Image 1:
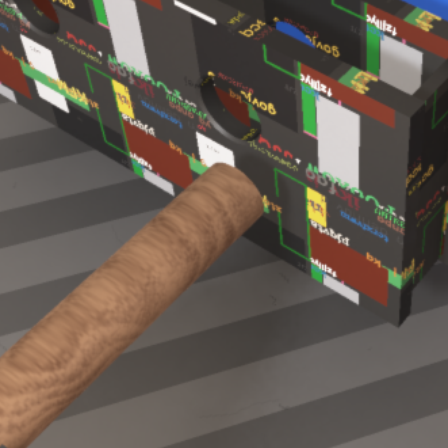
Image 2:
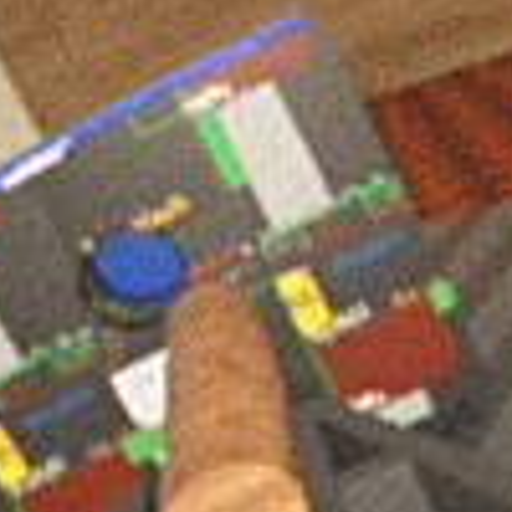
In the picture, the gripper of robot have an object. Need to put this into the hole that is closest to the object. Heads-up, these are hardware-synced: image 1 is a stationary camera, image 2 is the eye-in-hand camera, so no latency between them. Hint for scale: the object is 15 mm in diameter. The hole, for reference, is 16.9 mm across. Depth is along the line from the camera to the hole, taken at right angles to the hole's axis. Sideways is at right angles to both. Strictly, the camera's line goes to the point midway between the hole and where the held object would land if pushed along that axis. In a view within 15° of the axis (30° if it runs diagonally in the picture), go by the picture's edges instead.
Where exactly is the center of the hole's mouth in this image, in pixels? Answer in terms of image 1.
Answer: (228, 111)

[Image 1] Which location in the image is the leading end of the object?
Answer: (236, 190)

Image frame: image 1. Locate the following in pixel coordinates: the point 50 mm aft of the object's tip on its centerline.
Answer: (64, 353)

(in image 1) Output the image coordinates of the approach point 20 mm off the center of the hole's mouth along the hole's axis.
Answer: (163, 167)

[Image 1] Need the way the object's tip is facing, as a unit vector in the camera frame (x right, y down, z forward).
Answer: [0.55, -0.61, 0.57]

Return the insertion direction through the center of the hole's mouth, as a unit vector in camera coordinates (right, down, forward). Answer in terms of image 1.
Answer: [0.56, -0.61, 0.56]

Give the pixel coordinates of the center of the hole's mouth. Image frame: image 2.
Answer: (133, 280)

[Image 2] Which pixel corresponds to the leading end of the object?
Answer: (214, 328)

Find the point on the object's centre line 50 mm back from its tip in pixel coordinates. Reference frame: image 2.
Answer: (227, 425)

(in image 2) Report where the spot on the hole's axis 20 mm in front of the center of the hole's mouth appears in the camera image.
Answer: (127, 307)

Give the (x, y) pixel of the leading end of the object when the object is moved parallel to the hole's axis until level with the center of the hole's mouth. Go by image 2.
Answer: (213, 315)

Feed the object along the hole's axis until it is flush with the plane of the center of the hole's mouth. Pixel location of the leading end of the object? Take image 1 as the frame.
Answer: (263, 164)

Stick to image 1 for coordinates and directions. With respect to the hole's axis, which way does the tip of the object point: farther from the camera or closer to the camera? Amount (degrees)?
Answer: farther, 1 degree
